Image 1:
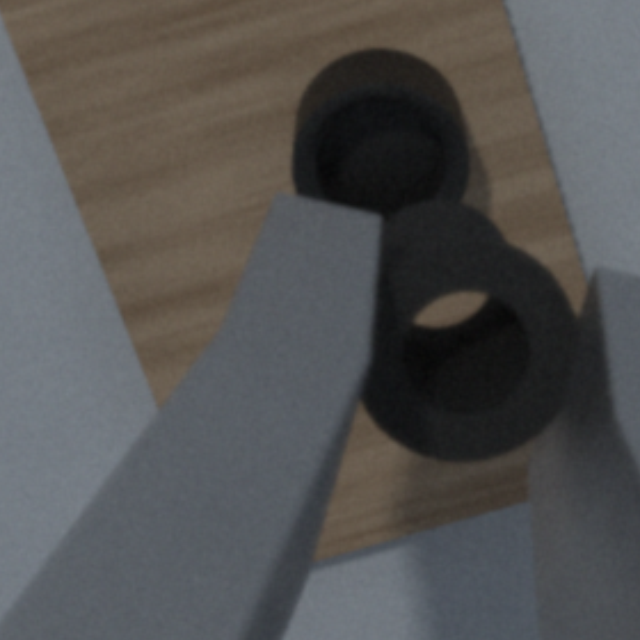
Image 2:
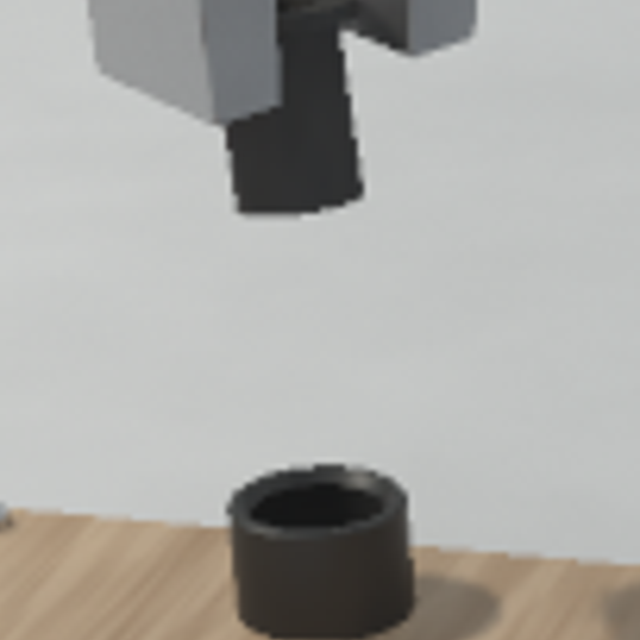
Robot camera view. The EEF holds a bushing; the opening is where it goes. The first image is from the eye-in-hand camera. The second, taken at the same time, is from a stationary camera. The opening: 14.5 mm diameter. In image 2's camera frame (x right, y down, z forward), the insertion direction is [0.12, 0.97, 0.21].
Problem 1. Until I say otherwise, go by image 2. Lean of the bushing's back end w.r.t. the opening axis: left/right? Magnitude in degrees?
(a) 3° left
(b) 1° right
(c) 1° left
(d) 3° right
a
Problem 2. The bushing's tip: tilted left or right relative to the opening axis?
right
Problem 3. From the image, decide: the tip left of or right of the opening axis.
right
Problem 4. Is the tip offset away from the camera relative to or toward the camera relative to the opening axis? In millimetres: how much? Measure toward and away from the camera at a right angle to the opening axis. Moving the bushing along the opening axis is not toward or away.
away, 5.4 mm
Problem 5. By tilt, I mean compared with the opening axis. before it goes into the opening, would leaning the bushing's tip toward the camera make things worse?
yes
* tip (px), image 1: [437, 272]
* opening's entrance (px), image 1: [380, 168]
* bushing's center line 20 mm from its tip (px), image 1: [463, 346]
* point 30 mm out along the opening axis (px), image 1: [384, 284]
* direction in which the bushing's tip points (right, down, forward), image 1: [-0.12, -0.23, 0.97]
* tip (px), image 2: [300, 202]
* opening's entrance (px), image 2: [316, 498]
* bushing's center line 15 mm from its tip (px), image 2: [280, 68]
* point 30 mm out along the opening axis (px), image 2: [292, 241]
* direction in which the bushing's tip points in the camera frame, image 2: [0.16, 0.98, 0.08]
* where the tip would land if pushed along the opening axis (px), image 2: [325, 479]
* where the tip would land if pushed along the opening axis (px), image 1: [425, 147]
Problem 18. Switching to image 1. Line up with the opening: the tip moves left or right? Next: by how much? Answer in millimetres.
left, 5.1 mm
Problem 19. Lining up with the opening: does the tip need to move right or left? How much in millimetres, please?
left, 5.1 mm
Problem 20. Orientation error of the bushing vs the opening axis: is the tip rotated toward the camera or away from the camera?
away
